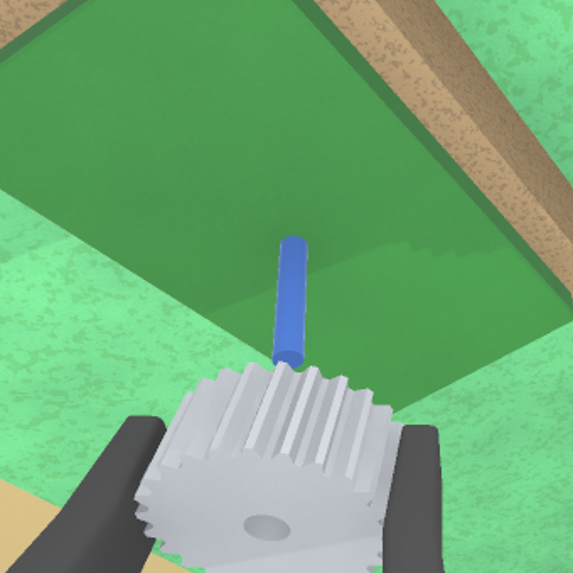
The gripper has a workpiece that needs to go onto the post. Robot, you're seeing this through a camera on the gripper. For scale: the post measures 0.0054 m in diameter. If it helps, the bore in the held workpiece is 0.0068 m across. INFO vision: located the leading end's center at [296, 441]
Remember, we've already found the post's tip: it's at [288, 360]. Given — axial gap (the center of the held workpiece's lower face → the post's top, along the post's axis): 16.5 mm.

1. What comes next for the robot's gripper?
Swing the workpiece's tail end 14° to the right and 4° away from the viewer, pivoting on its leading end. Move the workpiece 1.9 mm to the left. Then guide it straight on.
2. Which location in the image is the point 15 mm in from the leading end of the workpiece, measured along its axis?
[267, 527]
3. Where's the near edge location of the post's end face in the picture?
[288, 350]
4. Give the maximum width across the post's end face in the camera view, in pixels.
32 px
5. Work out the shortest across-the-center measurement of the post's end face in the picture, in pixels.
19 px
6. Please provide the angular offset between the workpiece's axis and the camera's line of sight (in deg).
55°
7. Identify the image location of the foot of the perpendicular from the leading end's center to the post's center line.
[283, 442]
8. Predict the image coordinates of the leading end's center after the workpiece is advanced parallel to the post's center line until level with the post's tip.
[299, 358]
